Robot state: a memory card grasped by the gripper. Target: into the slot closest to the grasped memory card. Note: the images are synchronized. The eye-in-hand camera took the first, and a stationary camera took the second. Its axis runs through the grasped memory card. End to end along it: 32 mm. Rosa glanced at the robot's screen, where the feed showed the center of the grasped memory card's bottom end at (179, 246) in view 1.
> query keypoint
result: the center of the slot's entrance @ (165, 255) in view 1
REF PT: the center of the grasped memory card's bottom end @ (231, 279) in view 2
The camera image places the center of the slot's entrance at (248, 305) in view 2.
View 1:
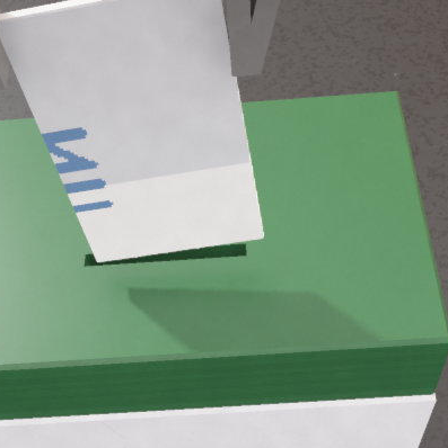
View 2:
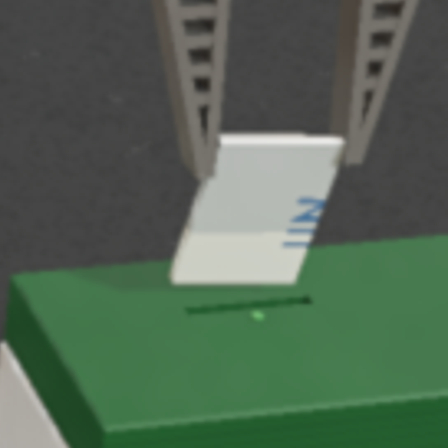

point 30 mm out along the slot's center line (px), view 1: (118, 64)
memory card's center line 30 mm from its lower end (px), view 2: (279, 148)
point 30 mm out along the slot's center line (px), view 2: (270, 160)
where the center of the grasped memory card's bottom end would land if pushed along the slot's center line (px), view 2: (228, 299)
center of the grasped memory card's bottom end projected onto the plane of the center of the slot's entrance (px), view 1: (184, 267)
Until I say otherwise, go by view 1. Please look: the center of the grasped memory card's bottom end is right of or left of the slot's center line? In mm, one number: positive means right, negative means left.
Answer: 2.3
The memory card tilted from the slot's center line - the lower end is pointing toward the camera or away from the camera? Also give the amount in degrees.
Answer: toward, 11°
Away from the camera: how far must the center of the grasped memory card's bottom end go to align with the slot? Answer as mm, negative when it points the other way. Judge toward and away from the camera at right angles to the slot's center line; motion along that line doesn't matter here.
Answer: 3.1
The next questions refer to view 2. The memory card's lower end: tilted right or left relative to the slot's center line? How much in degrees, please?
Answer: left, 9°
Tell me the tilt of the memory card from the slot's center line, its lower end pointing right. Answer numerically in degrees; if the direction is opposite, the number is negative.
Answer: -9
